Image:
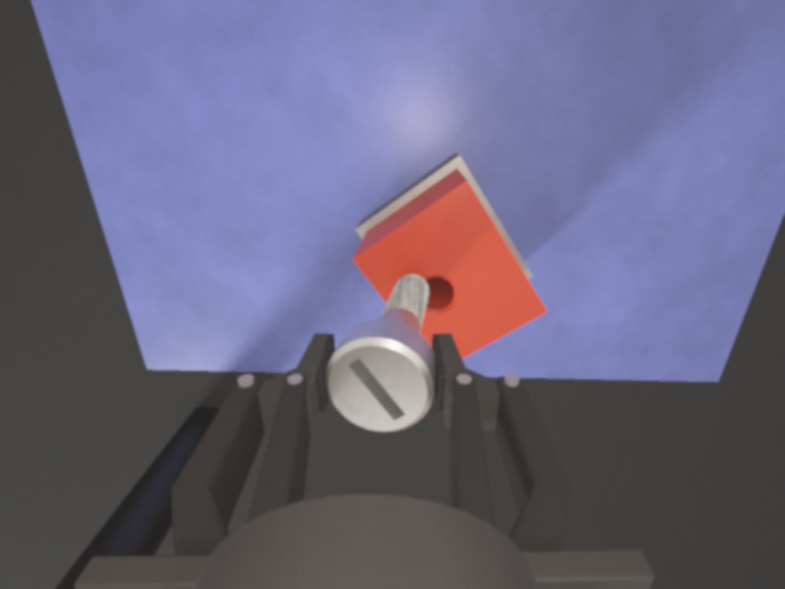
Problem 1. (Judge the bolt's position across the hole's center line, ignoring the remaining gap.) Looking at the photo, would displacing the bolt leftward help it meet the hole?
No
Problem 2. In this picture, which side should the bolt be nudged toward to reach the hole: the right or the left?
It should be nudged toward the right.
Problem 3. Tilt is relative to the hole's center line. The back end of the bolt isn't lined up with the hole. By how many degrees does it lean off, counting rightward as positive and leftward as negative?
-6°
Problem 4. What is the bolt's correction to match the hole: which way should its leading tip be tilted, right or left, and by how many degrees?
Left, 6 degrees
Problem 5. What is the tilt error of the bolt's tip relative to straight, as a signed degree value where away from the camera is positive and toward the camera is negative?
+3°
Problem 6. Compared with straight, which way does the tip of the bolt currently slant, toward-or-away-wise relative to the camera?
Away from the camera
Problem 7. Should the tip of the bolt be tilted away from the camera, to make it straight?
No
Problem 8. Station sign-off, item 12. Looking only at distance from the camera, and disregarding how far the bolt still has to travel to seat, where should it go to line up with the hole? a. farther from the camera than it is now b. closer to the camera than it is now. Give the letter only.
a
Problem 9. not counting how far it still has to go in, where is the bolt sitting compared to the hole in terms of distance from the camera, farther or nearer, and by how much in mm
nearer, 4.0 mm
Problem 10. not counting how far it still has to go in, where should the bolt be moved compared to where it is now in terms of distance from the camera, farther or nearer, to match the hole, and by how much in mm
farther, 4.0 mm
